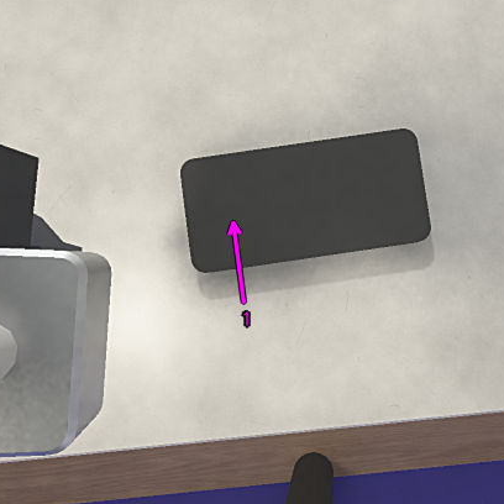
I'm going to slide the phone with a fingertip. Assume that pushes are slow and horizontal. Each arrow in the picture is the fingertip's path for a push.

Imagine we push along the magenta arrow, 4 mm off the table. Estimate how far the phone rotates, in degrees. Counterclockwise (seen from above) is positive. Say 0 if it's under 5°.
-21

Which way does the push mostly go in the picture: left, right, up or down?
up
